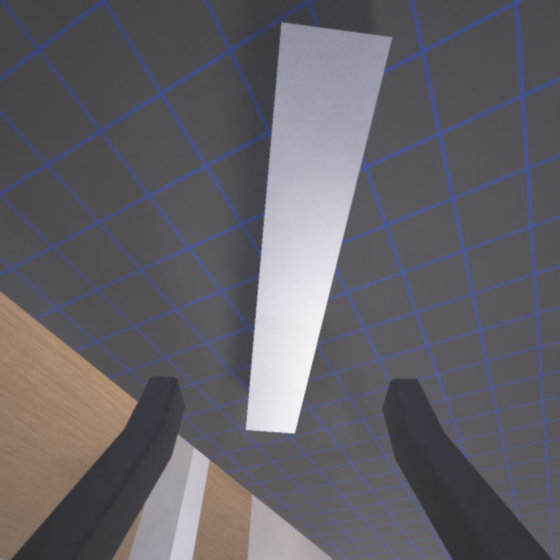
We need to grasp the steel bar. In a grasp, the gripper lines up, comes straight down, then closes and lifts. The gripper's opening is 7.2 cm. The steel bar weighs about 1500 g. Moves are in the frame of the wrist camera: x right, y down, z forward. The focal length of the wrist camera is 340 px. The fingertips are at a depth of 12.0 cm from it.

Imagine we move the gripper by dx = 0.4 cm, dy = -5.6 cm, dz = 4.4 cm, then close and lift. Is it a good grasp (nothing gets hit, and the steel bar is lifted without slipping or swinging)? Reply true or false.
false

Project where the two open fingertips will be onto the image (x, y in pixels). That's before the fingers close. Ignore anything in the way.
(215, 248) and (365, 248)

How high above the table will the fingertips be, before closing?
1.2 cm

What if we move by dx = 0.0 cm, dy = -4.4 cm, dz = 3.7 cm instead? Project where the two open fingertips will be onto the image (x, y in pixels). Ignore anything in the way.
(205, 271) and (360, 272)

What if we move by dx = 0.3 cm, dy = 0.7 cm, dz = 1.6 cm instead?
(201, 398) and (381, 400)
